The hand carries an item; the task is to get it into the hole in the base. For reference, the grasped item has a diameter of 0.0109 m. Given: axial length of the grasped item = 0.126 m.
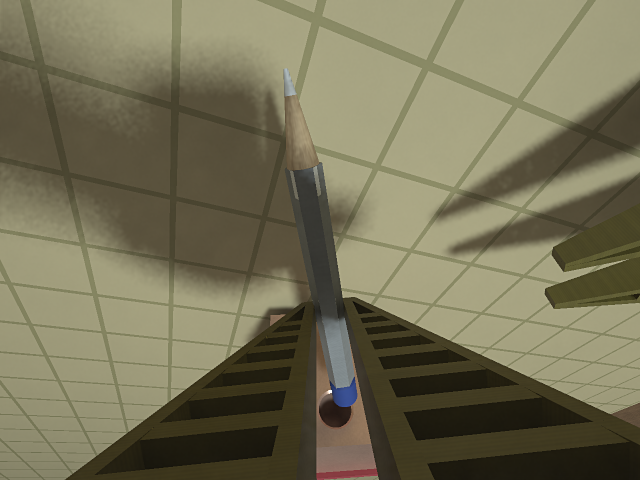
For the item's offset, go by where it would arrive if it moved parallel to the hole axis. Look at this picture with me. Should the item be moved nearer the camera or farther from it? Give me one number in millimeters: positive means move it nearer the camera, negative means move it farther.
+2.4 mm
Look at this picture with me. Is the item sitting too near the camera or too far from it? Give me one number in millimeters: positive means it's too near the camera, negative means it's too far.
-2.4 mm
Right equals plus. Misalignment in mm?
3.5 mm
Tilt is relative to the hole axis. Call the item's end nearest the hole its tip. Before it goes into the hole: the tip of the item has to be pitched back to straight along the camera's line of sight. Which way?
Away from the lens
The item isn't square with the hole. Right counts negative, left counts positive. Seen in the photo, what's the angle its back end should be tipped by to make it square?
-13.3°
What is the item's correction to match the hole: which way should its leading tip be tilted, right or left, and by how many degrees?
Left, 13.3 degrees
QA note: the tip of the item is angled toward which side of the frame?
Right
